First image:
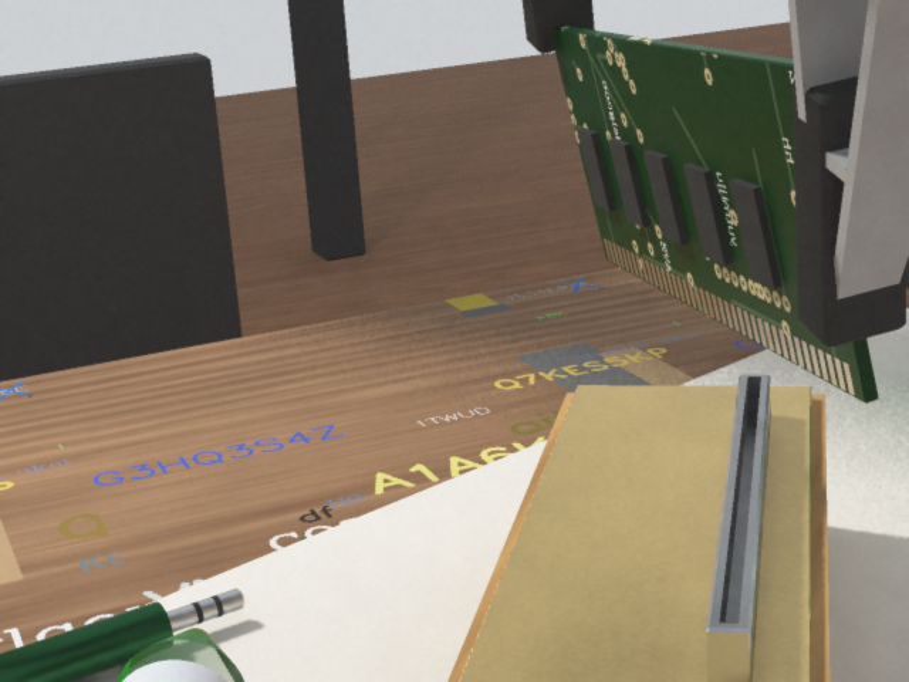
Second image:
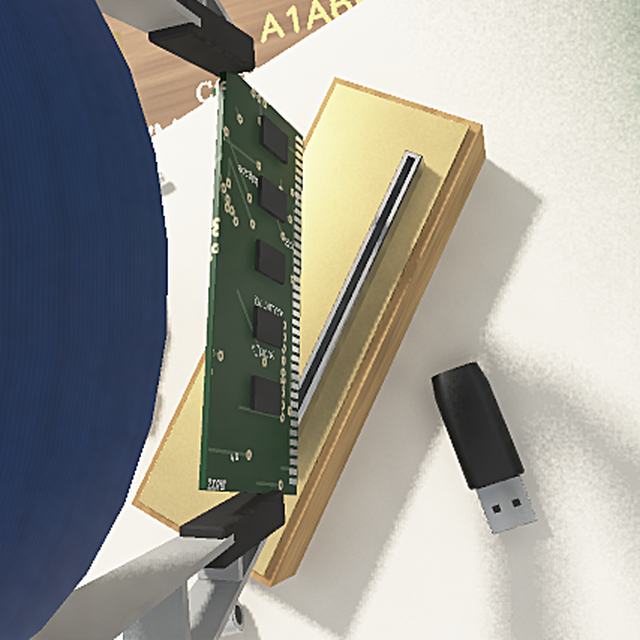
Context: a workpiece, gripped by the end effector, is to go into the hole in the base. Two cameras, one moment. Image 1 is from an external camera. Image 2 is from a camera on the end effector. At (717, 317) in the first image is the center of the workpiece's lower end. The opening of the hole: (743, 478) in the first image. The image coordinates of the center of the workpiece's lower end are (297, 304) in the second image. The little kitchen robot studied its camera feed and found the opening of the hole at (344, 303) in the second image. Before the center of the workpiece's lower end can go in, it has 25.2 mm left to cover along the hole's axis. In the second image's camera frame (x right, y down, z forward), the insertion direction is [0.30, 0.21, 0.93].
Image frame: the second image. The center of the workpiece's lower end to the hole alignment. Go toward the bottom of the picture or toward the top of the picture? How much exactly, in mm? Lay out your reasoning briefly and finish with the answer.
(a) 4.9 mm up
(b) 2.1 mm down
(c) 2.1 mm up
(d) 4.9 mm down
Leading end at (297, 304), hole at (344, 303)
Gap along the axis ≈ 25.2 mm
Pushed straight in, it lands at (323, 323)
Its miss has a component of 18.9 px toward the bottom of the picture
Scale that way ≈ 3.87 px/mm
Offset = 18.9 / 3.87 = 4.9 mm
Answer: a
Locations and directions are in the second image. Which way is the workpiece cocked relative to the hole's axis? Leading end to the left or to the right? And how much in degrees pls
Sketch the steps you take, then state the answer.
Leading end at (297, 304)
30 mm back along its center line: (230, 269)
If it were straight, that would be at (256, 275)
The difference has a component of 27.0 px to the left
At about 4.95 px/mm, that's 27.0 / 4.95 = 5.5 mm
Its tail end leans asin(5.5 / 30) = 11° that way, so its leading end points to the right
Answer: 11 deg right
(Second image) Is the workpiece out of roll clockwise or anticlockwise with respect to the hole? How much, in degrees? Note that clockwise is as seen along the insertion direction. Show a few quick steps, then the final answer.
Across its leading end, its midline runs from (294, 485) to (300, 144)
Matched to the hole, that would run from (224, 466) to (369, 147)
So it's rolled about 26° anticlockwise
Answer: 26 deg anticlockwise
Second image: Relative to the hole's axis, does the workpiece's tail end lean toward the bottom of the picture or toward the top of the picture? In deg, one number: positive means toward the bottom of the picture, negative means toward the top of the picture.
-3
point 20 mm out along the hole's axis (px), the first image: (741, 339)
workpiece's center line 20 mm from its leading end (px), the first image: (683, 168)
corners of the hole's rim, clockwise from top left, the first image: (747, 379), (761, 379), (739, 618), (719, 617)
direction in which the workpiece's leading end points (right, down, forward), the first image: [0.26, 0.92, 0.28]
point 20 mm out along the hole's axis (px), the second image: (326, 286)
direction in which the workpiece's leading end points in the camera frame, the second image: [0.46, 0.25, 0.85]
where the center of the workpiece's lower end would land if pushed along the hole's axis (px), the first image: (721, 498)
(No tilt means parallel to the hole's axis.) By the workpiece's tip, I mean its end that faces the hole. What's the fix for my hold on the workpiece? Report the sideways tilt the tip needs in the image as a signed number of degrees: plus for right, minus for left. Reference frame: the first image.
-11°
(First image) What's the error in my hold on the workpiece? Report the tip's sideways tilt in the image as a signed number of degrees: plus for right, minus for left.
11°
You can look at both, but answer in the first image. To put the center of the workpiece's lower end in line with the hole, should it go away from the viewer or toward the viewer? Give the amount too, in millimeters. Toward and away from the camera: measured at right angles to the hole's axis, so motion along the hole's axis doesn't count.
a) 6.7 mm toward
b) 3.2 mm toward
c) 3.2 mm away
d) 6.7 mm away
d
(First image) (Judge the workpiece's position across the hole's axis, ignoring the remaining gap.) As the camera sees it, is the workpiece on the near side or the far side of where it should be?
the near side
